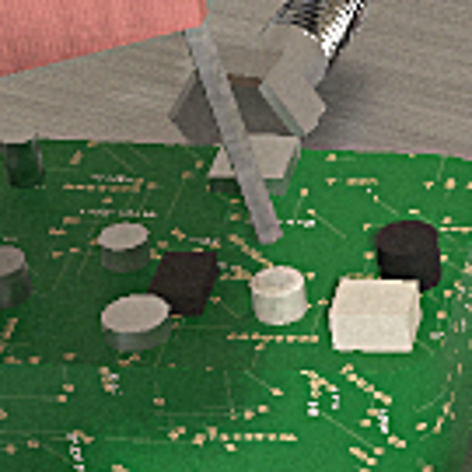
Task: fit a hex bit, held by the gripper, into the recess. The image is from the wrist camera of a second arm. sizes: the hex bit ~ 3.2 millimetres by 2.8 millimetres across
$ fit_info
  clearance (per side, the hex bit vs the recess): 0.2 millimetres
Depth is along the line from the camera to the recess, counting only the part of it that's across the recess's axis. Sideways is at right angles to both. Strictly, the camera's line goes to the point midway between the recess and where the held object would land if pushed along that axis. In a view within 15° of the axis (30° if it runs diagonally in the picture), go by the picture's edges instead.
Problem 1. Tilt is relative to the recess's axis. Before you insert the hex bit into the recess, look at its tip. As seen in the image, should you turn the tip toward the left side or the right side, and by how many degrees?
The left side, 9 degrees

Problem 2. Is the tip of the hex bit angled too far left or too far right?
Too far right

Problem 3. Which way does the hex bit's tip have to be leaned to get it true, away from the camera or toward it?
Away

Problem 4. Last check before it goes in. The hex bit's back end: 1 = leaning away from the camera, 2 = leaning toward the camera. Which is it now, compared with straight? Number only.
1
